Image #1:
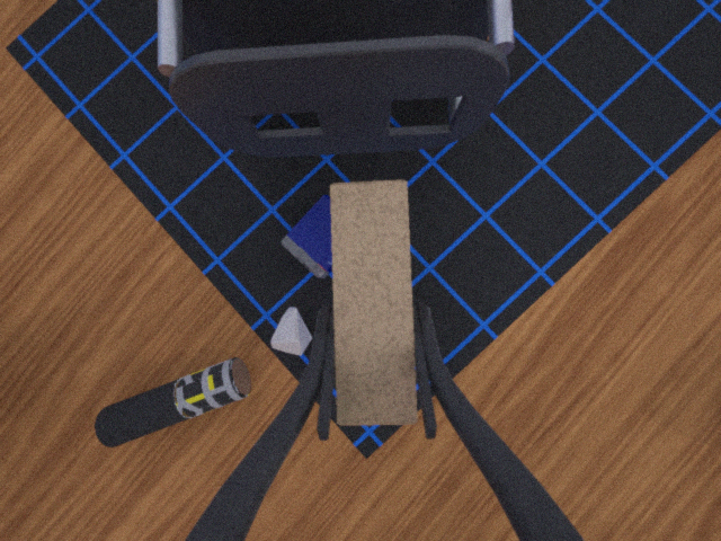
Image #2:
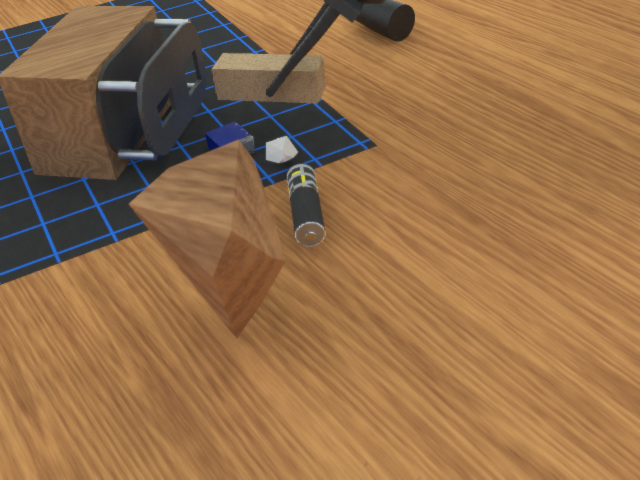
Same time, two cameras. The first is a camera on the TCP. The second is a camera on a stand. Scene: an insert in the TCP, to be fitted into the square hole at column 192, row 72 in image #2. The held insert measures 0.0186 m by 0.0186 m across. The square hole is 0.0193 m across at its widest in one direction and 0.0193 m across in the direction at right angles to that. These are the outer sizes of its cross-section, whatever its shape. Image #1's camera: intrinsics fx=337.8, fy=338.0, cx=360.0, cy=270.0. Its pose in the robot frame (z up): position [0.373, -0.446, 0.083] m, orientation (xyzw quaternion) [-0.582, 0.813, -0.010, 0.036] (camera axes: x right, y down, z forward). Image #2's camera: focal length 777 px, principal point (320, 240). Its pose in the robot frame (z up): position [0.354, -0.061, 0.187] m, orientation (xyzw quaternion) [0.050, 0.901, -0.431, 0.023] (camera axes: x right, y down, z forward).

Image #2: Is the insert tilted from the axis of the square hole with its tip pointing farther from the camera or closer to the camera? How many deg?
0 degrees
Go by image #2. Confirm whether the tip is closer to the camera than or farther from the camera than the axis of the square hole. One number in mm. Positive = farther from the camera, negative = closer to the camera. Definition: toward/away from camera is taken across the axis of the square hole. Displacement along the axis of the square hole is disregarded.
-17.9
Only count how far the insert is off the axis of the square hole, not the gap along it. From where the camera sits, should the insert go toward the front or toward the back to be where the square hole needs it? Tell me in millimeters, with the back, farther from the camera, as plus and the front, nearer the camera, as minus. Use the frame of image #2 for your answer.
+17.9 mm
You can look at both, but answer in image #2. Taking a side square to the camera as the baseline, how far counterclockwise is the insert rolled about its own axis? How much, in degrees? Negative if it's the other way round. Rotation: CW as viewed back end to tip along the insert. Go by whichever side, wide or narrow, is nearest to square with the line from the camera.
28
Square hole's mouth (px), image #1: (423, 118)
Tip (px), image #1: (369, 191)
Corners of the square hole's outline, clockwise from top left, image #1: (392, 101), (466, 97), (450, 131), (389, 135)
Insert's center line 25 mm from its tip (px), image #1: (372, 284)
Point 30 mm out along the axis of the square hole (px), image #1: (428, 220)
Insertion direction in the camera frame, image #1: [-0.03, -1.00, 0.06]
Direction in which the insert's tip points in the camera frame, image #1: [-0.03, -1.00, 0.06]
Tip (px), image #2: (219, 76)
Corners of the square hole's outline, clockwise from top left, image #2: (195, 49), (201, 79), (190, 95), (183, 64)
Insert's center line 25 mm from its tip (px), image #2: (262, 77)
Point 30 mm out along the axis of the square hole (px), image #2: (242, 73)
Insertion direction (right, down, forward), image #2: [-0.97, -0.07, 0.22]
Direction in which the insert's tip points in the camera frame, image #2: [-0.97, -0.07, 0.22]
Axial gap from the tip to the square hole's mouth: 22.9 mm
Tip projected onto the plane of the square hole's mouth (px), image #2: (180, 75)
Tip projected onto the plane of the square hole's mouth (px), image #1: (366, 108)
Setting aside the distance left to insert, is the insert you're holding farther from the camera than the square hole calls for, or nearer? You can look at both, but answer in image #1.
Nearer
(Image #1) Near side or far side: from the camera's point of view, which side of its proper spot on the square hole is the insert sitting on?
Near side
